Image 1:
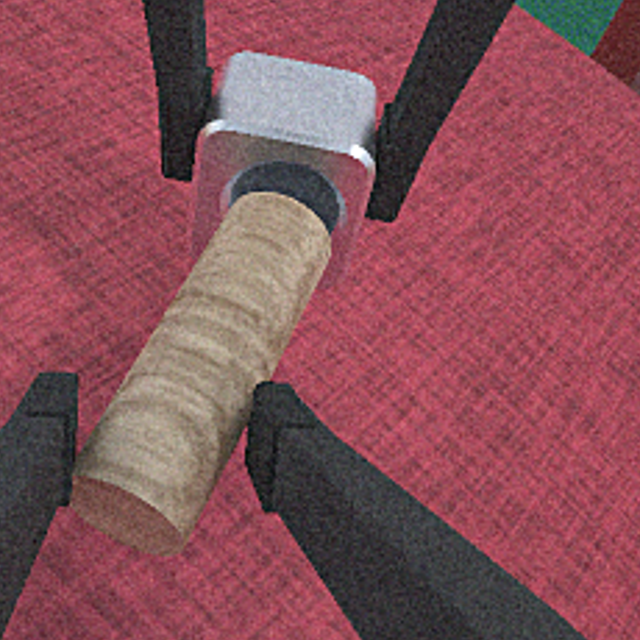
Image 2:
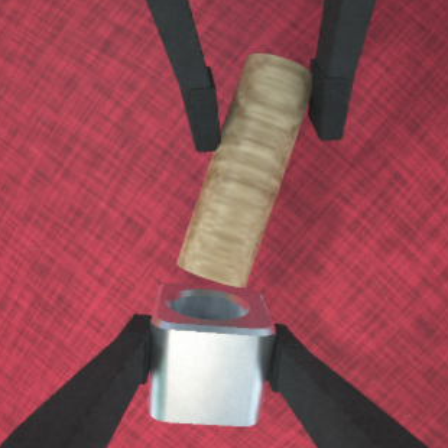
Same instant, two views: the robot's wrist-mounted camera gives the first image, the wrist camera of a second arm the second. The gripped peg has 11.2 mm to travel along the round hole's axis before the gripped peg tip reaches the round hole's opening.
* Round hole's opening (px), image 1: (282, 213)
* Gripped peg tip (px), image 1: (279, 235)
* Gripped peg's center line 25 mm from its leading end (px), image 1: (235, 314)
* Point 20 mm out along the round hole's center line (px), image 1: (273, 267)
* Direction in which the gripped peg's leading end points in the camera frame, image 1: [0.44, -0.75, 0.49]
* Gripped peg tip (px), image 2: (211, 274)
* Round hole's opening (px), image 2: (207, 303)
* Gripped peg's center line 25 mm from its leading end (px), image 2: (234, 204)
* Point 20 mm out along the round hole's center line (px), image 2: (213, 248)
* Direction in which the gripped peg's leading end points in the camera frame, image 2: [-0.31, 0.92, 0.25]
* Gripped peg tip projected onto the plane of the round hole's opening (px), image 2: (208, 305)
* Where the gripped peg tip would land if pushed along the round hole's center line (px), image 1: (284, 205)
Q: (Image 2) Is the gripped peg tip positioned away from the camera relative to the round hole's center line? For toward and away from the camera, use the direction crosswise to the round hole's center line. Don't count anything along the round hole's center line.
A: No
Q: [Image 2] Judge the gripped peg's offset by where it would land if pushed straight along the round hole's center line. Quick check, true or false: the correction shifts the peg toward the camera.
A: False
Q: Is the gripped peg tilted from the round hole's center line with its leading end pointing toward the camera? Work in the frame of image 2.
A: Yes
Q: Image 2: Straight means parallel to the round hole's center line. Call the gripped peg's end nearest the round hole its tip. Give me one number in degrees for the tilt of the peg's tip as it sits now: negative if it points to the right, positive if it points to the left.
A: +13°
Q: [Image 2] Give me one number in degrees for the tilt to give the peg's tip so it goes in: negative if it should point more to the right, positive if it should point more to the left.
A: -13°
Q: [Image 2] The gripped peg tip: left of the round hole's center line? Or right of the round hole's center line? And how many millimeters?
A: Right, 0.1 mm
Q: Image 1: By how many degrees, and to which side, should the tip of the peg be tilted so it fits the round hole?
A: 14° to the left
